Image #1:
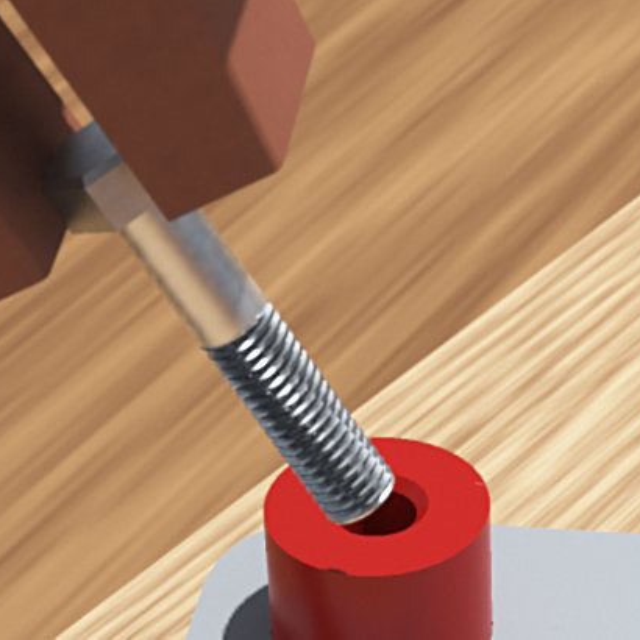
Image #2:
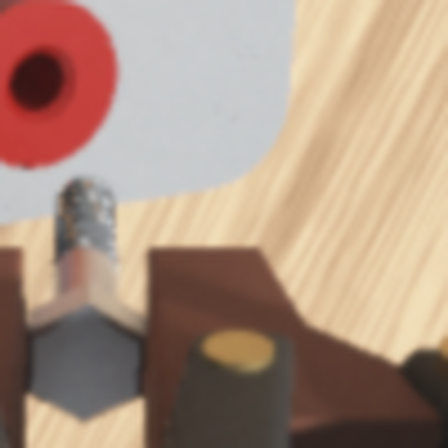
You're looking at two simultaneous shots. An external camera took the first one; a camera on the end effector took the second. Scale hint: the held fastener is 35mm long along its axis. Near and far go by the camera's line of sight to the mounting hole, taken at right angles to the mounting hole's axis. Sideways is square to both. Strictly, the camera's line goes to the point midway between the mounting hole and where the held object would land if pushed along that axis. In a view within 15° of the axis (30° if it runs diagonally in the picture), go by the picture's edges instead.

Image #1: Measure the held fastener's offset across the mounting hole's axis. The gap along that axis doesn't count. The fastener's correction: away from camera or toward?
Away from the camera.

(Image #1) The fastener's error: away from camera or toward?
Toward the camera.

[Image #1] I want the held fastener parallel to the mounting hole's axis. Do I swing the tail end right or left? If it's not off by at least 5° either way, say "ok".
right

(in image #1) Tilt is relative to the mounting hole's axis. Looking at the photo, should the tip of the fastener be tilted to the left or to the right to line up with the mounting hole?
To the left.

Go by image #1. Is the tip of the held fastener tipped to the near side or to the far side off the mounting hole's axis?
near side
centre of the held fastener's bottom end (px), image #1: (362, 497)
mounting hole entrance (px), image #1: (376, 504)
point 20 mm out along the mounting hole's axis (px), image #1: (367, 292)
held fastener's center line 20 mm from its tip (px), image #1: (216, 298)
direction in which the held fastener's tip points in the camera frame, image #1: [0.49, 0.75, 0.44]
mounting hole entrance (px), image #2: (41, 84)
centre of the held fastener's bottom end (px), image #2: (85, 202)
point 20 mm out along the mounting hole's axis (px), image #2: (144, 139)
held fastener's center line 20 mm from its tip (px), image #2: (85, 288)
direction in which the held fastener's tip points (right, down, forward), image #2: [0.00, -0.34, 0.94]
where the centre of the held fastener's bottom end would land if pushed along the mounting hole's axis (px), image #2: (45, 177)
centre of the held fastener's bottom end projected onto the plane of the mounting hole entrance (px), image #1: (366, 585)
